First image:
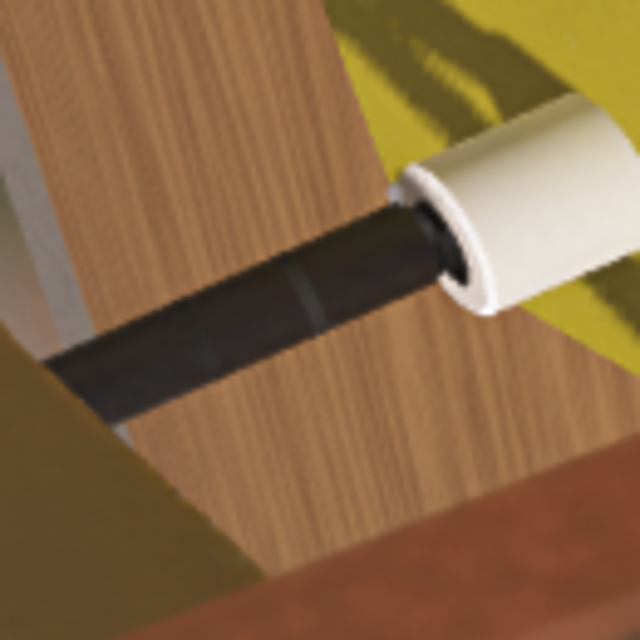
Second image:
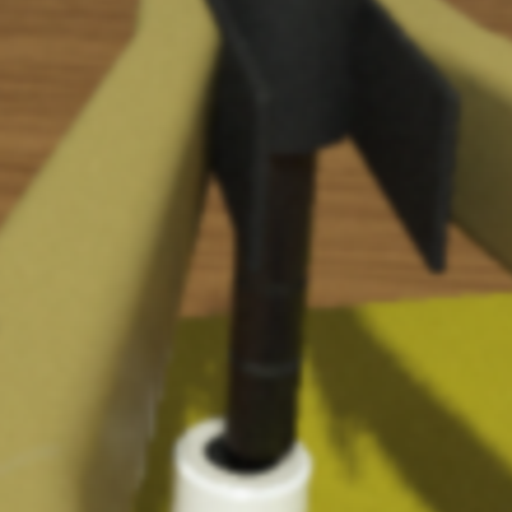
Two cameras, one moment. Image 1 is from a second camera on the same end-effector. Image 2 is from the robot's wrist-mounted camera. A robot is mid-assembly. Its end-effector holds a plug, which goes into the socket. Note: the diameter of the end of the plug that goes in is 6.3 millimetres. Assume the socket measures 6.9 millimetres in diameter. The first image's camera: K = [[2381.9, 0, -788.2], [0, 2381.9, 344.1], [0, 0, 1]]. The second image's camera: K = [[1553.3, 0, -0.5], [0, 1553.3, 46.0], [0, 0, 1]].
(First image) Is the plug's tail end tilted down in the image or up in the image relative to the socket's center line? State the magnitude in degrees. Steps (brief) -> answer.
Tip at x=427, y=237
20 mm back along its center line: x=152, y=360
If it were straight, that would be at x=152, y=360
The difference has a component of 0.2 px down in the image
At about 14.4 px/mm, that's 0.2 / 14.4 = 0.0 mm
Its tail end leans asin(0.0 / 20) = 0° that way
Final answer: 0°

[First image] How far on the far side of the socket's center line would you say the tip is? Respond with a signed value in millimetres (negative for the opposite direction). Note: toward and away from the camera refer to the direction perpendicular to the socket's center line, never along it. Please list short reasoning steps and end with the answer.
The first image: tip at x=427, y=237, socket at x=443, y=242
The second image: tip at x=259, y=447, socket at x=242, y=453
Let g be the gap along the axis, d the offset away from the first image's camera, and s the offset downward in the first image
s ≈ -0.8 mm
In the first image it looks 0.7 mm out along the axis: 0.96 g + 0.28 d = 0.7
In the second image it looks 1.4 mm across the axis (right is positive): -0.7 d - 0.72 s = 1.4
Solving: g = 1.1 mm, d = -1.2 mm
Final answer: -1.2

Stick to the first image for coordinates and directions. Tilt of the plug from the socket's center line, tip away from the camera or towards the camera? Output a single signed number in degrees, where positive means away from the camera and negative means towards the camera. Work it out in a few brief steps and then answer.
Tip at x=427, y=237
20 mm back along its center line: x=152, y=360
If it were straight, that would be at x=152, y=360
The difference has a component of 0.1 px towards the camera
At about 2.59 px/mm, that's 0.1 / 2.59 = 0.0 mm
Its tail end leans asin(0.0 / 20) = 0° that way
Final answer: 0
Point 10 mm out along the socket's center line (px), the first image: x=304, y=304
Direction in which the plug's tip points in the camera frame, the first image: [0.89, -0.43, -0.16]
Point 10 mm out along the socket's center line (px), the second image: x=248, y=352
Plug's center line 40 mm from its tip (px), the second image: x=288, y=7
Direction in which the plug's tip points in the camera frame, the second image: [0.00, 0.94, 0.34]
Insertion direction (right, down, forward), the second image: [0.00, 0.94, 0.34]
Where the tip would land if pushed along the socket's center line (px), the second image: x=258, y=457
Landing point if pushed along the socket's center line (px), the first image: x=442, y=230
